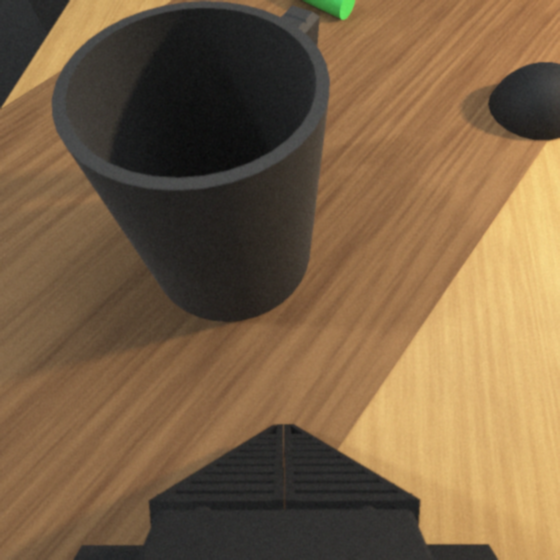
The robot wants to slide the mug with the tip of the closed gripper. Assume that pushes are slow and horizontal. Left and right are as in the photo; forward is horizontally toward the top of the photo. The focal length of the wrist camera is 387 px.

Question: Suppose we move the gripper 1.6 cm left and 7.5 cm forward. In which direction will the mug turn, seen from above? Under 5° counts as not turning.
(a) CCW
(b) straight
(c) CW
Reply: b

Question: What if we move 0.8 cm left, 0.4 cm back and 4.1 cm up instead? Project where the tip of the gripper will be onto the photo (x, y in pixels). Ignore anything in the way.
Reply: (250, 447)
